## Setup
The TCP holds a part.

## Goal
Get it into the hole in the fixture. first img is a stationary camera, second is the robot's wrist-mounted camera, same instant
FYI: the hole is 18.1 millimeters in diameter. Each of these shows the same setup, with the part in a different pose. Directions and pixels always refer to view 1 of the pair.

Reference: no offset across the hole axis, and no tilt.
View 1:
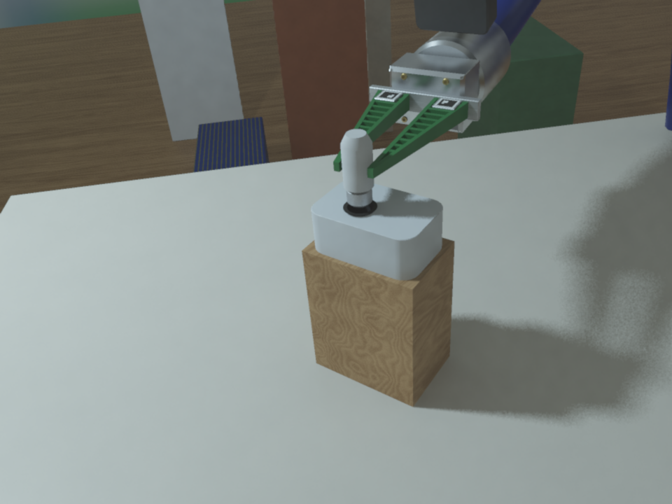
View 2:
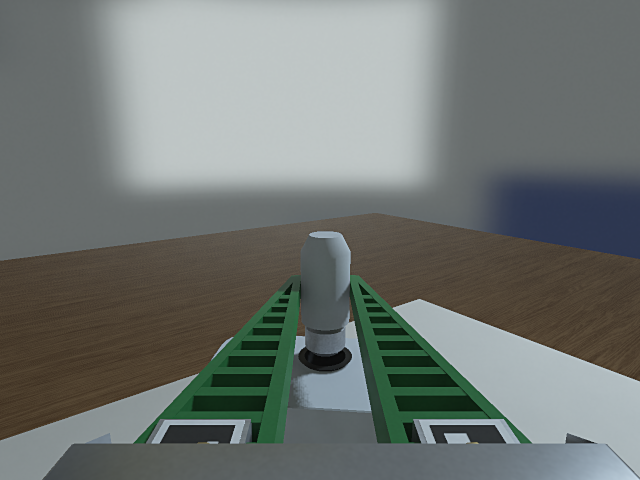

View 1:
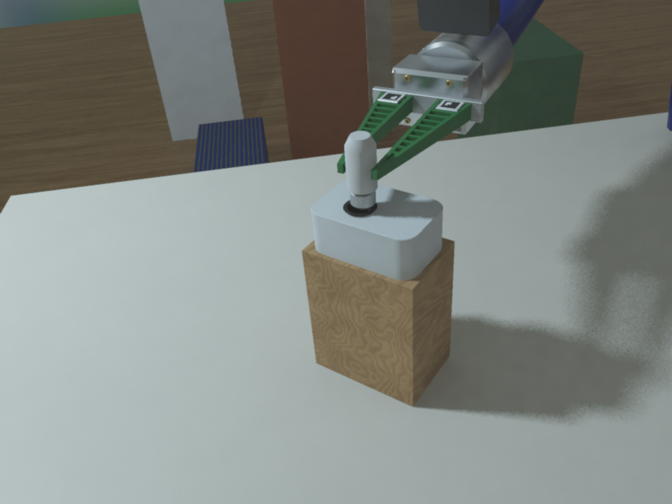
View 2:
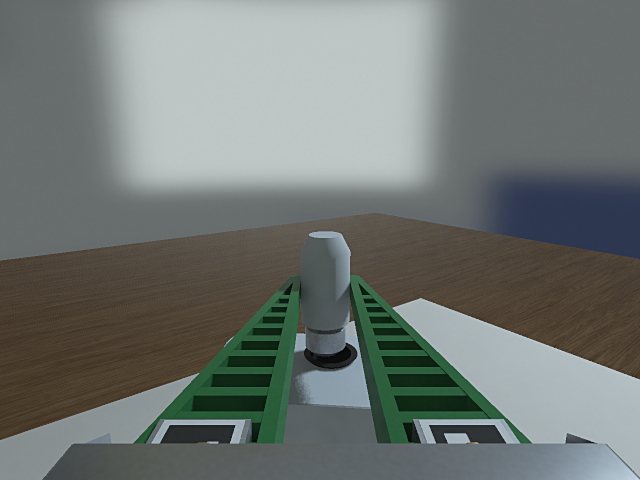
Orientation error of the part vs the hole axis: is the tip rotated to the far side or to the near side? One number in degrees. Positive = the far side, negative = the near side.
0

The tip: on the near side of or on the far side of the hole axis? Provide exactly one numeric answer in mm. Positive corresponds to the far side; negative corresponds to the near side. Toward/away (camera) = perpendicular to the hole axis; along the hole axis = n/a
-1

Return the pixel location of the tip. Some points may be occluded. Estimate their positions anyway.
(363, 204)

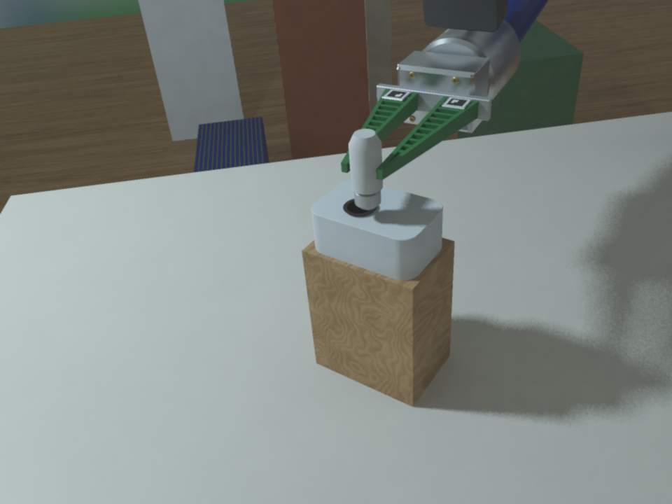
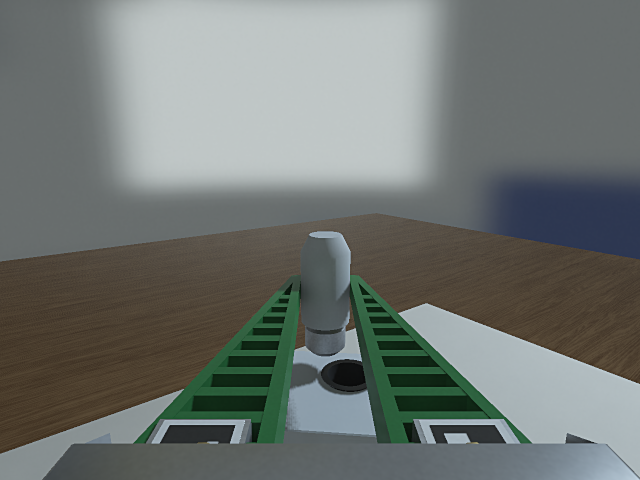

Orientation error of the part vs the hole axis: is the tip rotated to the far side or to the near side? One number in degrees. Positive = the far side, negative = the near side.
0

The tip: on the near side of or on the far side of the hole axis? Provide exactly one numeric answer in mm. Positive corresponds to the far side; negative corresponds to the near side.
-11

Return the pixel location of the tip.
(368, 204)

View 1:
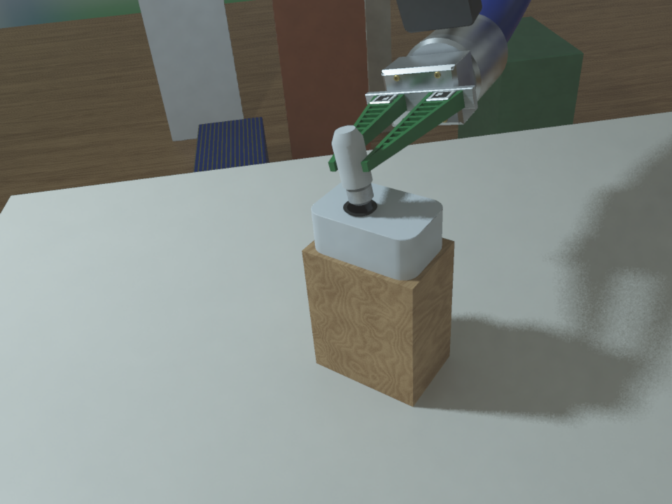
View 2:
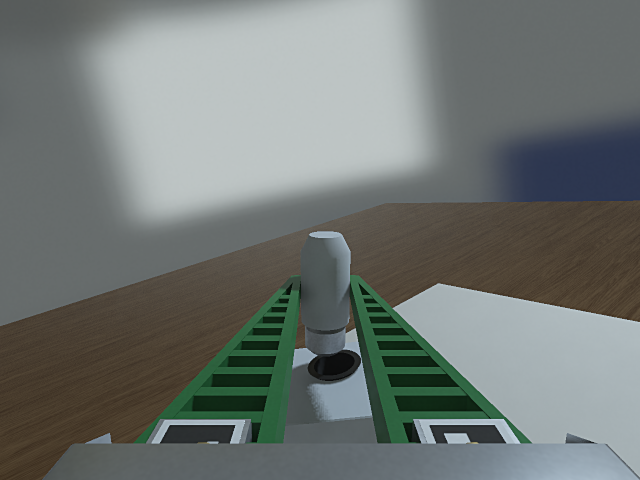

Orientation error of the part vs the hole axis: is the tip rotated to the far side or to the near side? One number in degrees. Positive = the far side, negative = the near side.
-5

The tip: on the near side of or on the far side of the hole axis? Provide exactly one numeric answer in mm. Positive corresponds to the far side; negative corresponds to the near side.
-3

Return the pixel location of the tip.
(362, 201)

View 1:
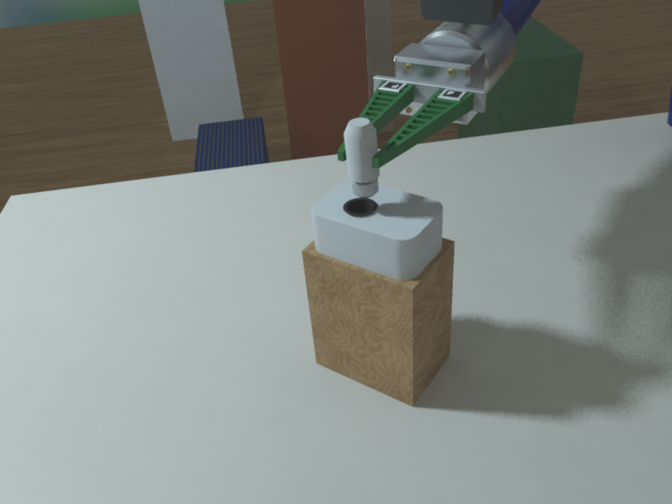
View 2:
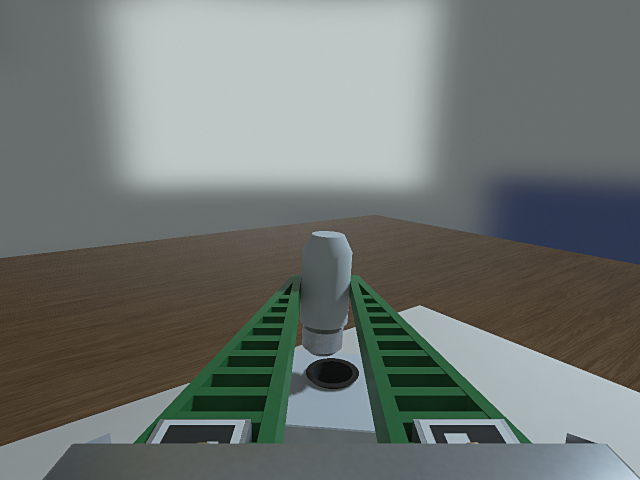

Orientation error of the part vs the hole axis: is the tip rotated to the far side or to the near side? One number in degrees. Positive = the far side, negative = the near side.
0

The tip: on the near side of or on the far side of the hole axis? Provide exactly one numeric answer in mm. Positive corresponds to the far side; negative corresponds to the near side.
-2

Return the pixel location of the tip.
(366, 193)

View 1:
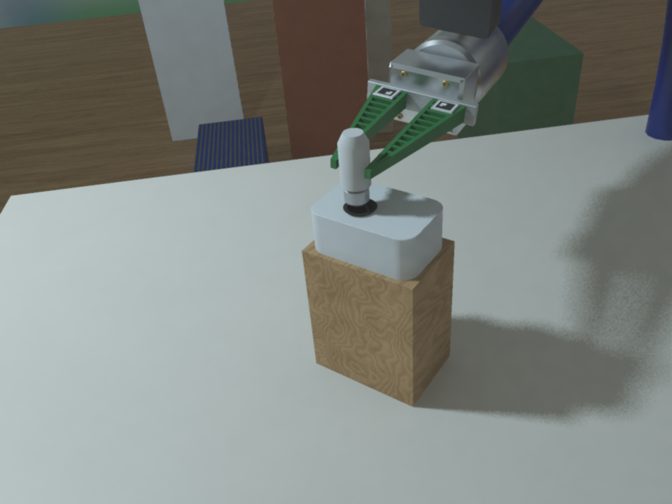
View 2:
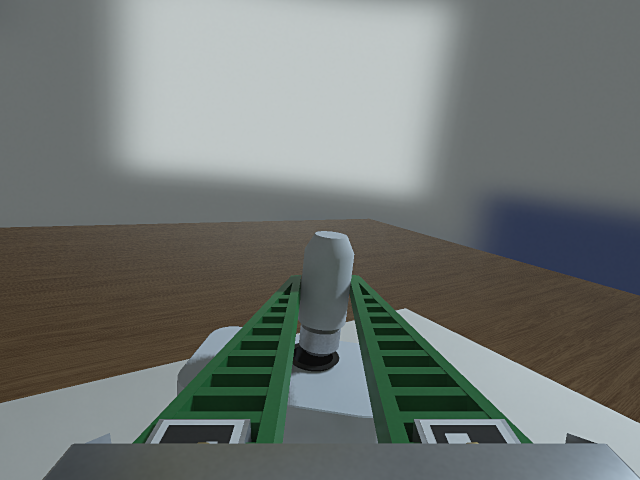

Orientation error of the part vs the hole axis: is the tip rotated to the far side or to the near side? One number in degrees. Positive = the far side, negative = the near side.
0

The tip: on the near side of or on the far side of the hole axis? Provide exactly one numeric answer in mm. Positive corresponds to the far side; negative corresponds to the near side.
1

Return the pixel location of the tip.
(357, 201)
